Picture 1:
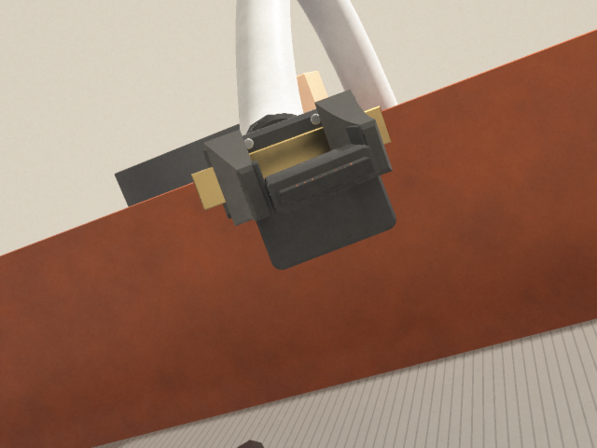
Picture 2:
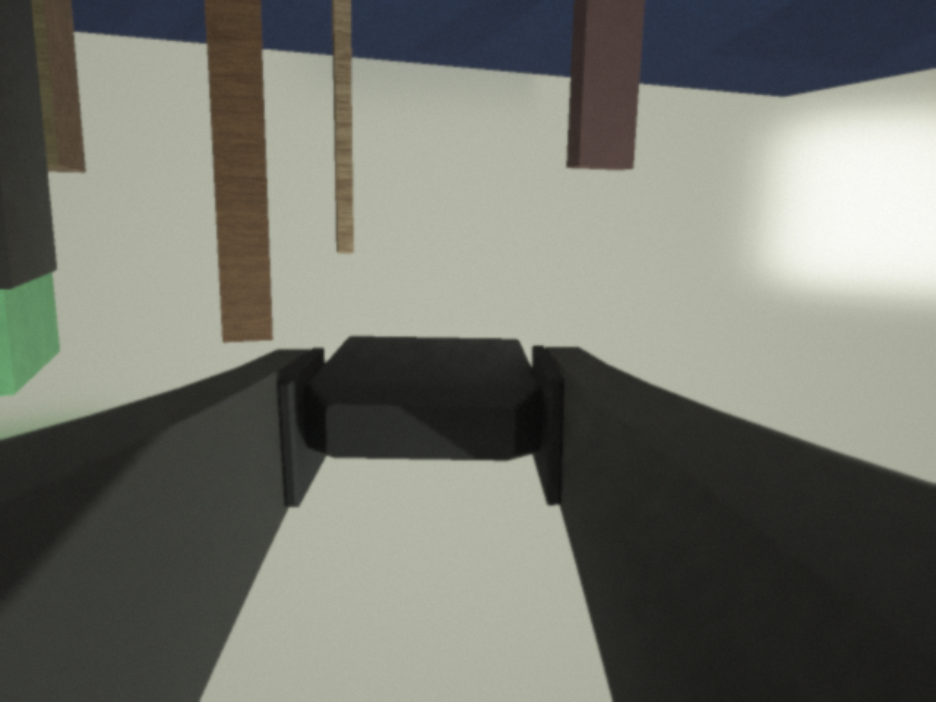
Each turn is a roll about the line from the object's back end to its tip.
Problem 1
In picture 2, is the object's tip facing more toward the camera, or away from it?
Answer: Away
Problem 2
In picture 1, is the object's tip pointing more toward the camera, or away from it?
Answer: Toward
